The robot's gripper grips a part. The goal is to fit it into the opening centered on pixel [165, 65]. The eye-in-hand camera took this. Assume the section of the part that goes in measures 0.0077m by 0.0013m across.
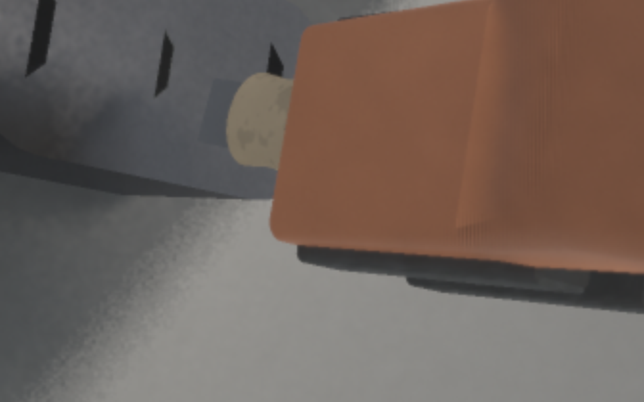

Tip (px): [209, 110]
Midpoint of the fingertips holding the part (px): [392, 160]
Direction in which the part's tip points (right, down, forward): [-0.71, -0.14, 0.69]
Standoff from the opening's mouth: 10 mm
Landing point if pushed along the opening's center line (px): [159, 113]
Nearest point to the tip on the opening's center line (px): [216, 60]
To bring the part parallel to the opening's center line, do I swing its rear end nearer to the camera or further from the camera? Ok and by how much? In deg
Nearer, 1.0 deg
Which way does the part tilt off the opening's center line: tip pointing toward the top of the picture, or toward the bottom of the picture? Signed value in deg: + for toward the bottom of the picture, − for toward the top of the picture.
-8.1
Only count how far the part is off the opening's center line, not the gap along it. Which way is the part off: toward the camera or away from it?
Toward the camera, 2 mm.
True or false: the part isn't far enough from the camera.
True
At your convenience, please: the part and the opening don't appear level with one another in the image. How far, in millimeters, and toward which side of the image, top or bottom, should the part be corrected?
Toward the top, 6 mm
